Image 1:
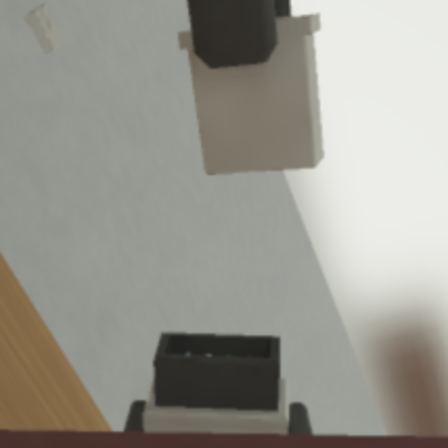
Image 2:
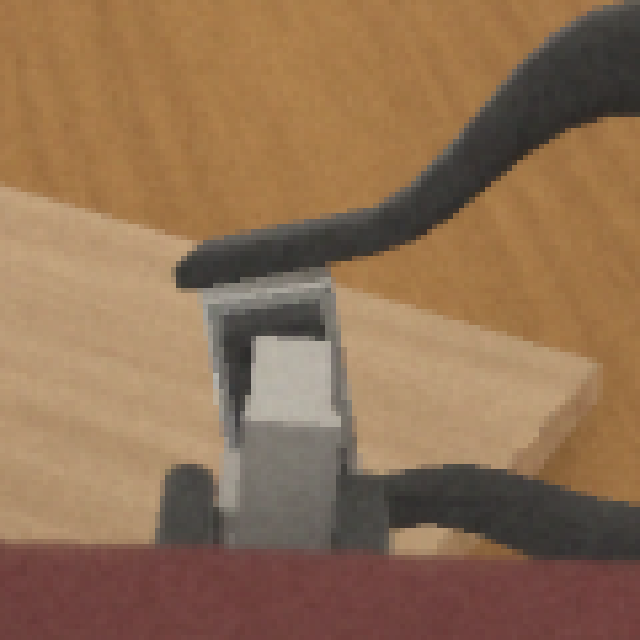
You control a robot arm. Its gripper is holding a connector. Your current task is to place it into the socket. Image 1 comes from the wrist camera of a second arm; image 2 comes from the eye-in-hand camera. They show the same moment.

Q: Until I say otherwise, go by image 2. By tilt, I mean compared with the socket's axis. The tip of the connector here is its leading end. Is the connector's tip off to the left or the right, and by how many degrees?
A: The right, 2.5°
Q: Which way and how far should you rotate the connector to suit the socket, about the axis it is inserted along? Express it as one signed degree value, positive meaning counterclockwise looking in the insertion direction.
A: +13.2°
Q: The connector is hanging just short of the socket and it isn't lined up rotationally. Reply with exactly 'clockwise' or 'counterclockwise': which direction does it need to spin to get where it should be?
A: counterclockwise
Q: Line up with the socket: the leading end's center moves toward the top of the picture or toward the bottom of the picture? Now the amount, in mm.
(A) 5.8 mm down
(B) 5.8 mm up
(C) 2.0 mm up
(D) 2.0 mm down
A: A
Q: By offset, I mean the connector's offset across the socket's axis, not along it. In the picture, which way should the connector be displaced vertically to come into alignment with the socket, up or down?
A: Down
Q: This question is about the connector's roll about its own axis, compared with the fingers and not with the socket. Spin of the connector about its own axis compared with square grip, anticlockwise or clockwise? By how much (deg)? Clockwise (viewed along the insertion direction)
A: 2.4° clockwise
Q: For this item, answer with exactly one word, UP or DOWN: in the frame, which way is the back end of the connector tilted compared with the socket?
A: DOWN
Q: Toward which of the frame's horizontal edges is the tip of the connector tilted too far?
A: Toward the top edge
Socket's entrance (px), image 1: [218, 346]
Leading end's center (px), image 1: [264, 167]
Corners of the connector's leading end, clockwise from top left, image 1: [204, 175], [216, 165], [325, 158], [317, 168]
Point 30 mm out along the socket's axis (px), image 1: [219, 143]
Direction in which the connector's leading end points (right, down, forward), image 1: [0.13, 0.91, 0.40]
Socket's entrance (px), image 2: [288, 429]
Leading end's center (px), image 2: [285, 437]
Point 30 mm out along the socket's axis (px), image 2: [302, 529]
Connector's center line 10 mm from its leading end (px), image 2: [283, 495]
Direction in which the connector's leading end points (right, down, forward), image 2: [-0.01, -0.30, 0.95]
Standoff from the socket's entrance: 26.9 mm
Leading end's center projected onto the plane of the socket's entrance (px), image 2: [274, 361]
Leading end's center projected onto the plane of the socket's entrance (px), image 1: [259, 347]
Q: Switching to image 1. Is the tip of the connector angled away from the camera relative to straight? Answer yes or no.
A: no
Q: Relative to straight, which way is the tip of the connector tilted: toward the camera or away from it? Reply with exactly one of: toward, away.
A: toward
